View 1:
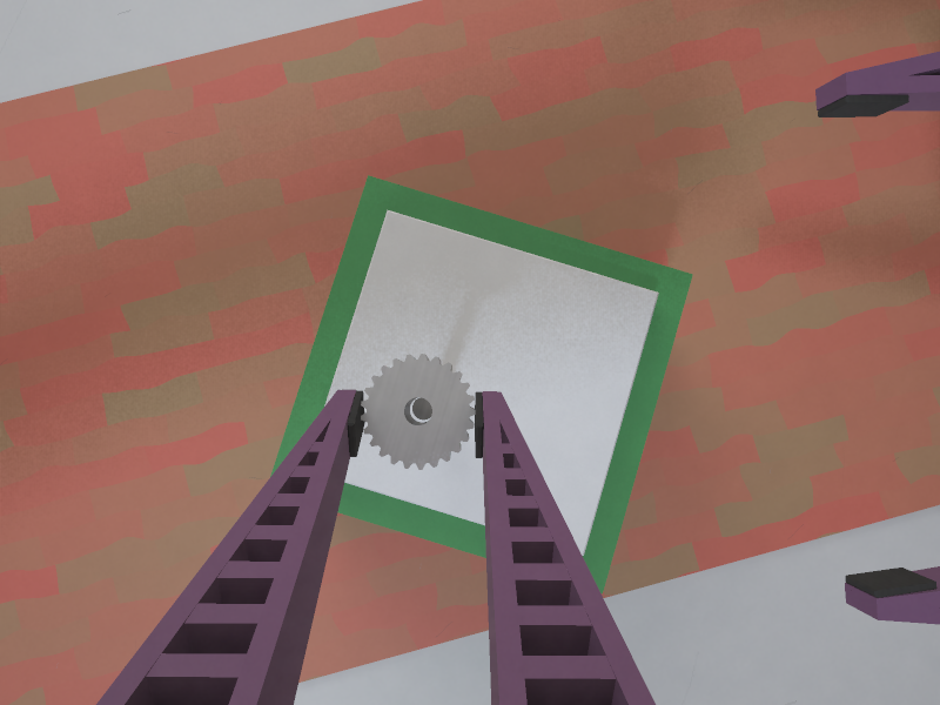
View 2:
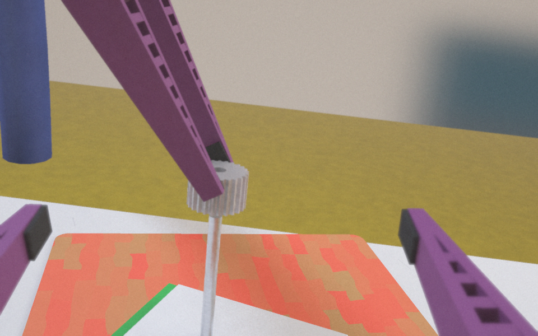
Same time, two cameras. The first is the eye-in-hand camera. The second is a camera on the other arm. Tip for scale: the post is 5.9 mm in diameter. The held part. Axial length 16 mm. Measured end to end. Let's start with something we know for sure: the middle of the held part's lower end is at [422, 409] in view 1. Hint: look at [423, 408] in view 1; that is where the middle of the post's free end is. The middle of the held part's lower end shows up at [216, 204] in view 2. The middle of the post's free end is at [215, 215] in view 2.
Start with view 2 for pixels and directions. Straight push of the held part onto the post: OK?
Yes. It's lined up and straight, so guide it straight on.
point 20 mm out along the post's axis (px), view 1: [418, 410]
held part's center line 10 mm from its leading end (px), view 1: [419, 410]
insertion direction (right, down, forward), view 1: [-0.02, 0.07, 1.00]
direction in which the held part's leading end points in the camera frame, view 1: [-0.01, 0.07, 1.00]
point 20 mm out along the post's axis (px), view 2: [219, 173]
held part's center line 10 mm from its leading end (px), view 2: [217, 183]
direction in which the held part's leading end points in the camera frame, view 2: [-0.10, 0.94, 0.32]
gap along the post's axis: 5 mm
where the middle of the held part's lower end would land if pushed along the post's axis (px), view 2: [215, 215]
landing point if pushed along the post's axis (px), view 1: [423, 409]
